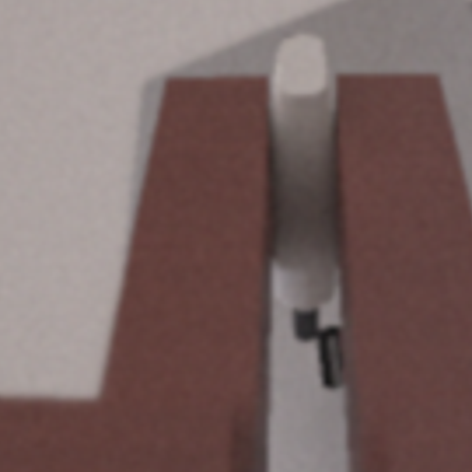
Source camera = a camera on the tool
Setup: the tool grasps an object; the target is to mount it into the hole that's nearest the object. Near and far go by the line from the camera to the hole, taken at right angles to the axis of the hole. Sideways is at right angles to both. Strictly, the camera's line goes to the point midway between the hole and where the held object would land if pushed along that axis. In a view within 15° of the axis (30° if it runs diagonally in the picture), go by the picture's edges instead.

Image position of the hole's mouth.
(332, 356)
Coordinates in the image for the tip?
(305, 313)
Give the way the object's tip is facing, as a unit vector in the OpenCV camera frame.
[0.01, 0.82, 0.57]
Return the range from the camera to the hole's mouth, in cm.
9.7 cm
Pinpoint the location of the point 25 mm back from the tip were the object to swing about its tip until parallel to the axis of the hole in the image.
(187, 116)
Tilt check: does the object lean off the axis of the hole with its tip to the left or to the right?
Left
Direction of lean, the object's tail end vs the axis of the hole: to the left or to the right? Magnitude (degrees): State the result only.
Right, 22°
